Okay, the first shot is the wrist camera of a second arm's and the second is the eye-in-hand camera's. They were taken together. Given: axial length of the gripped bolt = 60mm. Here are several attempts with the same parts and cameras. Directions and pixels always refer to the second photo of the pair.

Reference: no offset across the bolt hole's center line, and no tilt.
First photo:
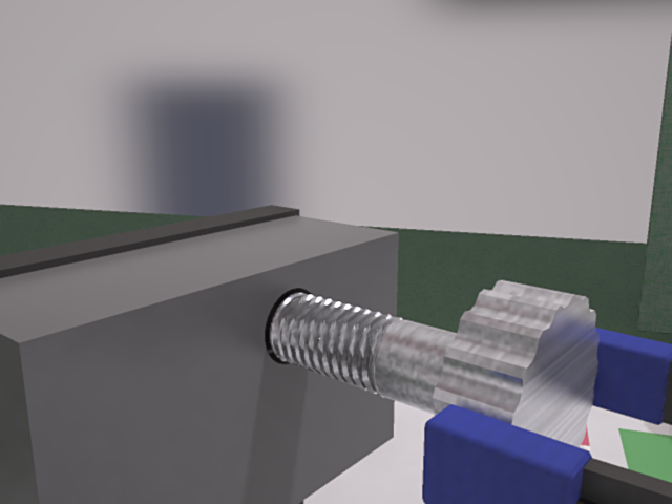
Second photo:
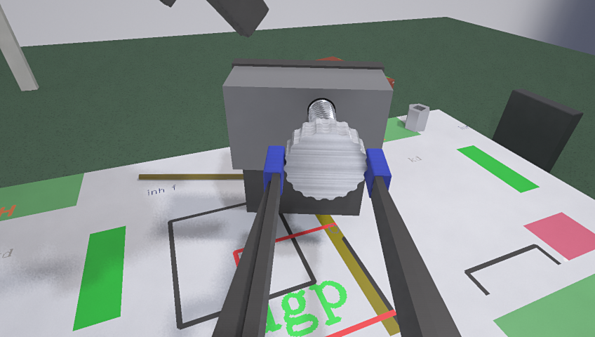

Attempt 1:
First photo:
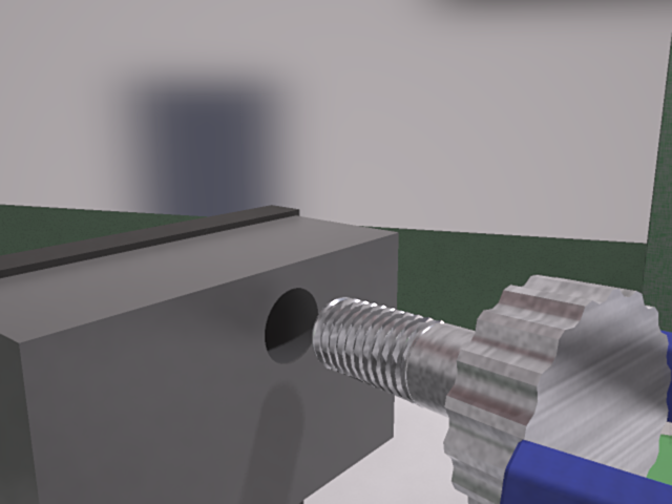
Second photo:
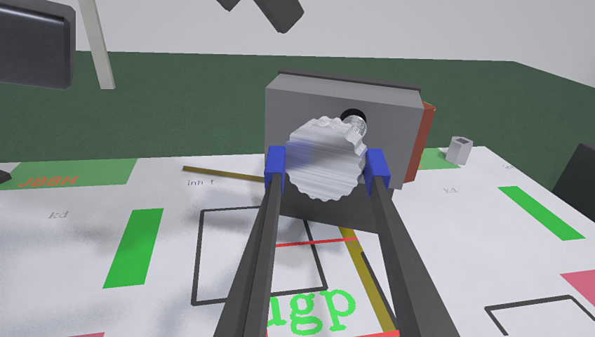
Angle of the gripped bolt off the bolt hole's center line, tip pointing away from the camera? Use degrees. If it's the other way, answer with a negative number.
+4

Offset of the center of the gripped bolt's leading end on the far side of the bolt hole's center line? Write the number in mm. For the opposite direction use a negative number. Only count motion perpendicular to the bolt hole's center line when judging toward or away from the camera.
-1.1
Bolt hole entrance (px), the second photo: [352, 121]
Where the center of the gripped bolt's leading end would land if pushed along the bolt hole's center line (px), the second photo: [355, 120]
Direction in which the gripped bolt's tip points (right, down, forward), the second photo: [0.41, -0.38, 0.83]
